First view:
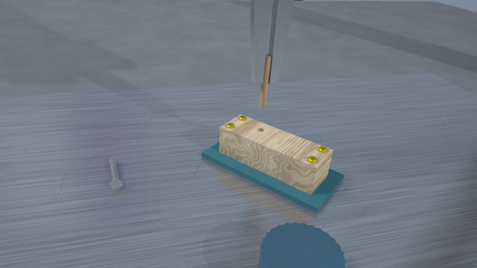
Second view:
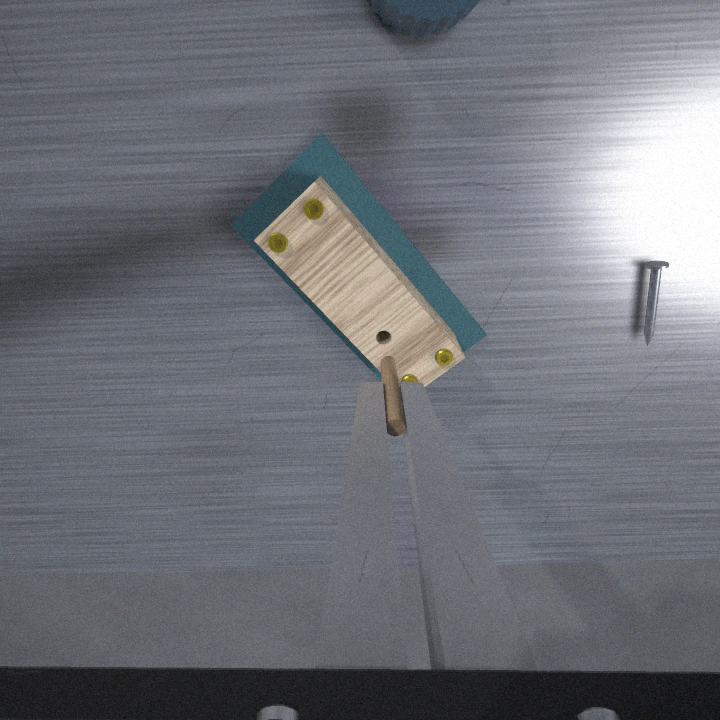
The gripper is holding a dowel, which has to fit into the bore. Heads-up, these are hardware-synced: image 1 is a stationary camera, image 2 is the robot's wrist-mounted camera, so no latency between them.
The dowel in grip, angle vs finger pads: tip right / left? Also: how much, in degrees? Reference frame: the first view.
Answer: 0°
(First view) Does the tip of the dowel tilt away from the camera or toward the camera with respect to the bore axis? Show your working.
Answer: Tip at (262, 105)
30 mm back along its center line: (266, 65)
If it were straight, that would be at (266, 65)
The difference has a component of 0.4 px toward the camera
At about 0.51 px/mm, that's 0.4 / 0.51 = 0.8 mm
Its back end leans asin(0.8 / 30) = 2° that way, so its tip points away from the camera
So: away
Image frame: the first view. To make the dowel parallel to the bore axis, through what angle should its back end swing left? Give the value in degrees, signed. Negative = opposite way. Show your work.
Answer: Tip at (262, 105)
30 mm back along its center line: (266, 65)
If it were straight, that would be at (266, 65)
The difference has a component of 0.6 px right
At about 1.51 px/mm, that's 0.6 / 1.51 = 0.4 mm
Its back end leans asin(0.4 / 30) = 1° that way, so its tip points left
So: 1
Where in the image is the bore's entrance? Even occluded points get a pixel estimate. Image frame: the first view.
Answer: (260, 129)
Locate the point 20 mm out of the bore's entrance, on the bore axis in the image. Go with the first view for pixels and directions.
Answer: (263, 105)
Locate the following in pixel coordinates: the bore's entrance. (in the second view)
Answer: (383, 337)
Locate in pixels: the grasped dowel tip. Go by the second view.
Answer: (387, 362)
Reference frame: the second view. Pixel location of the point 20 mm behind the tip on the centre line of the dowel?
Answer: (391, 393)
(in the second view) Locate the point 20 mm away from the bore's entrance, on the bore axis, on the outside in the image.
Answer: (386, 363)
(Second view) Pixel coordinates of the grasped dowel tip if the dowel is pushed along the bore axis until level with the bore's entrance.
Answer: (385, 338)
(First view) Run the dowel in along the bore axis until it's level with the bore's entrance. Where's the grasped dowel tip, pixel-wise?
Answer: (260, 129)
